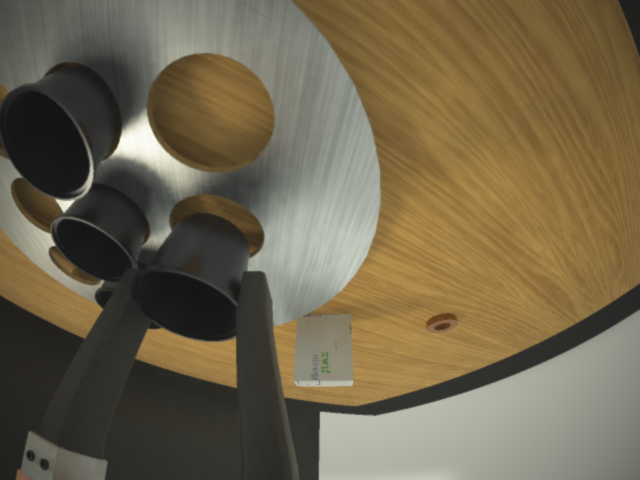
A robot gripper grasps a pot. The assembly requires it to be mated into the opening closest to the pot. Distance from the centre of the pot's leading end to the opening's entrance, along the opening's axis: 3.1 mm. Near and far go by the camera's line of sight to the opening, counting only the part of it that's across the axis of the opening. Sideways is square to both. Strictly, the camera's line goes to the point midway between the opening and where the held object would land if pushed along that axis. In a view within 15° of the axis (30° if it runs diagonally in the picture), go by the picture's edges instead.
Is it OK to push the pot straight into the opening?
No. Tilt the pot's back end 3.6° right and 5.9° away from the camera, pivoting on its leading end. Move the pot 5.9 mm toward the camera. Then guide it straight in.
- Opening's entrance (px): [215, 232]
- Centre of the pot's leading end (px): [210, 245]
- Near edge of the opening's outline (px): [226, 198]
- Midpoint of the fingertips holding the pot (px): [196, 286]
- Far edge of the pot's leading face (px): [203, 268]
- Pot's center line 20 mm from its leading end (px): [198, 278]
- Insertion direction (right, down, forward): [0.01, -0.76, 0.65]
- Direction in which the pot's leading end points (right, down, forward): [0.02, -0.67, 0.74]
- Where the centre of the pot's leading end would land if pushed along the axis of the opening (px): [212, 239]
